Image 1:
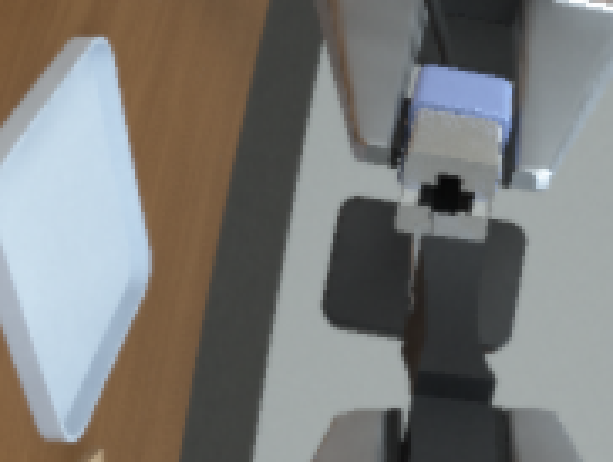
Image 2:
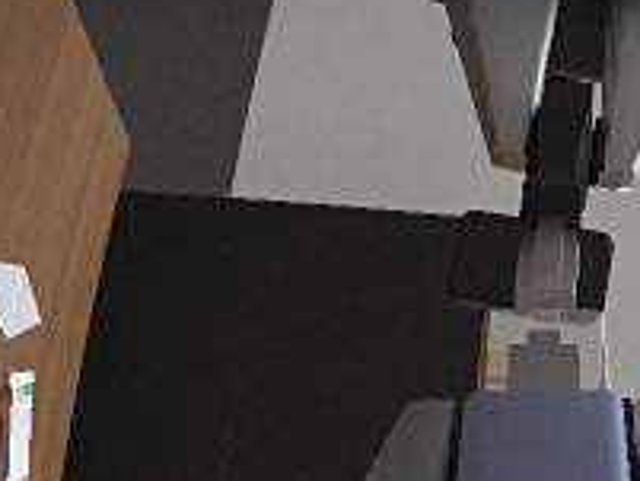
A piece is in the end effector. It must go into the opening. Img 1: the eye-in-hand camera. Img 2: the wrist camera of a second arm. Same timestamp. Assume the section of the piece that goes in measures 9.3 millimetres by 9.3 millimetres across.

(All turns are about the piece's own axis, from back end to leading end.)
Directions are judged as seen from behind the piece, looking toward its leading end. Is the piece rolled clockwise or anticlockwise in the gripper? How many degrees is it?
Clockwise, 10 degrees
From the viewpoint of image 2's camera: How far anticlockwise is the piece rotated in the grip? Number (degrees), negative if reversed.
10
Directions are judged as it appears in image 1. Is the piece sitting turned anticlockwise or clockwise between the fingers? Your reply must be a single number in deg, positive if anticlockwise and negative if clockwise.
-10
